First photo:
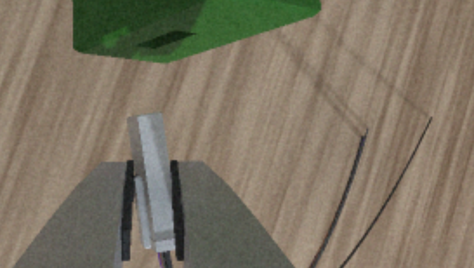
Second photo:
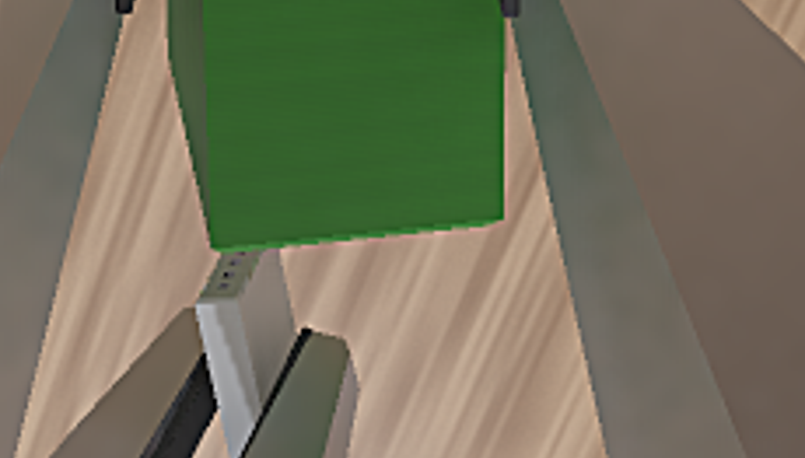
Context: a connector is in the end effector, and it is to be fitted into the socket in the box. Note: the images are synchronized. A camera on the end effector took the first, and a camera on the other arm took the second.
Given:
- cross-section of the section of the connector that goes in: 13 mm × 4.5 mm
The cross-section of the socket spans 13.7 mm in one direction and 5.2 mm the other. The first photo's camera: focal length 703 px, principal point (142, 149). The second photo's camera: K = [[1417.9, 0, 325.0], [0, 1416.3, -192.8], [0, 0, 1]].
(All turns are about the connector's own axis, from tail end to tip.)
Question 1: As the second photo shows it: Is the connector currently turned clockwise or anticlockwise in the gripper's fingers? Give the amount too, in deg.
Anticlockwise, 11 degrees

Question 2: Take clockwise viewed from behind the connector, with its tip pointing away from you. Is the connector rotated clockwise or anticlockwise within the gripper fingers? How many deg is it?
Clockwise, 11 degrees

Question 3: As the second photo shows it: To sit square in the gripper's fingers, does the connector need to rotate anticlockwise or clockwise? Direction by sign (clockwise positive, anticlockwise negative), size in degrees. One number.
11
